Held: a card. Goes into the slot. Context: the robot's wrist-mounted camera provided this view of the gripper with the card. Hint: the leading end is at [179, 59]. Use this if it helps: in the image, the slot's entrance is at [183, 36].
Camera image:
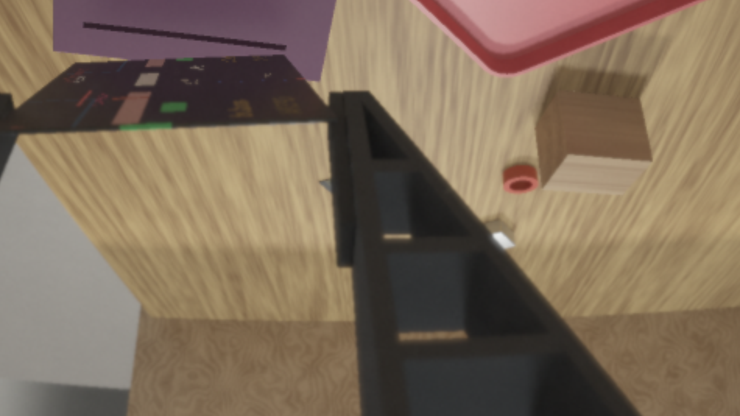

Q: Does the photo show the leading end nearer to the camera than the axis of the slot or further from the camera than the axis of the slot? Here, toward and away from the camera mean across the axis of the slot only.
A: further
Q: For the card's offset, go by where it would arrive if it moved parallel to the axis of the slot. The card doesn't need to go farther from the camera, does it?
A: No, it doesn't.
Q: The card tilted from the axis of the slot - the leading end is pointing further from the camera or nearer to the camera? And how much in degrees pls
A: 25° further
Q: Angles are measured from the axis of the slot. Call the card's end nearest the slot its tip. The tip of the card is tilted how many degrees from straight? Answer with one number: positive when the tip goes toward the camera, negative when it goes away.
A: -25°
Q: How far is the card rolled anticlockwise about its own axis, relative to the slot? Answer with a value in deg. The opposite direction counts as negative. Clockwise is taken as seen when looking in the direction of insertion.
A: 8
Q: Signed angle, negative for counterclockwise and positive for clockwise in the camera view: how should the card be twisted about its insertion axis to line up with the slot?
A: 8°
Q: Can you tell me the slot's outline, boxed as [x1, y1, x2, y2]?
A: [84, 22, 284, 50]
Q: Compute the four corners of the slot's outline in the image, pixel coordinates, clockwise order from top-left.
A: [85, 22], [284, 45], [283, 50], [84, 27]
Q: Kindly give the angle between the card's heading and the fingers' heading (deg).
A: 25
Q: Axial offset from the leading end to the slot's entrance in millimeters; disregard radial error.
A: 10.2 mm
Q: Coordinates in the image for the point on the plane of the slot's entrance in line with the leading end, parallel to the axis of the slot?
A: [183, 39]
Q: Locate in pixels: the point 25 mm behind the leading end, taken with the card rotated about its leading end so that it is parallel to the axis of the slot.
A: [167, 116]
